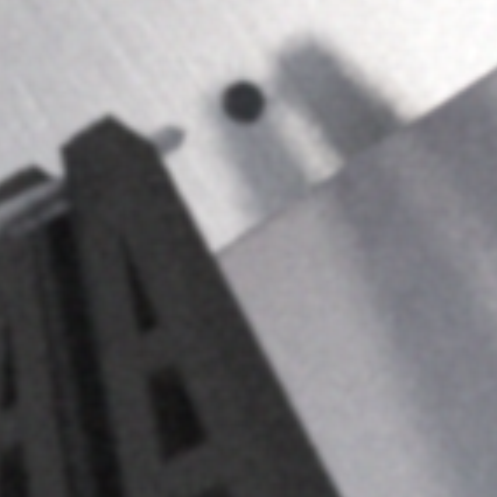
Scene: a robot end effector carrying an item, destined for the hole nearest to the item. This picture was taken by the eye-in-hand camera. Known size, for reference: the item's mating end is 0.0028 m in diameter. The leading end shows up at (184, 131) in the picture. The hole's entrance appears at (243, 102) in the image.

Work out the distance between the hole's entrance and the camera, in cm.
19.5 cm
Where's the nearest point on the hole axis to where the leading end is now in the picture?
(196, 118)
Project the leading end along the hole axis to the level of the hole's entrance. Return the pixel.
(232, 114)
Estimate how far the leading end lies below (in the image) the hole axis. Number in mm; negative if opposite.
+0.8
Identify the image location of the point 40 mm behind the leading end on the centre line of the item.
(29, 210)
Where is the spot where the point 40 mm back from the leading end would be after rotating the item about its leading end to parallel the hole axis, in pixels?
(20, 190)
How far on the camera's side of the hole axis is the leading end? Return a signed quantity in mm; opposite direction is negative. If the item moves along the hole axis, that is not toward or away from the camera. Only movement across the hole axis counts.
-1.7
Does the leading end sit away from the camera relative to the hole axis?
yes
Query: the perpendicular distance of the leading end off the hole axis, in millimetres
1.9 mm
